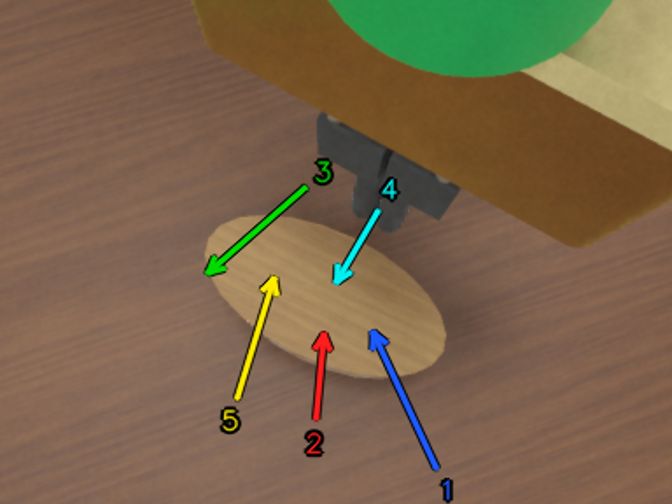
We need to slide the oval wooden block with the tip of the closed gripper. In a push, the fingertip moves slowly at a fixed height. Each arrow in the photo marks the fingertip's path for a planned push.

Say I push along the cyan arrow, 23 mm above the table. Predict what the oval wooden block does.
It slides along with almost no turn.
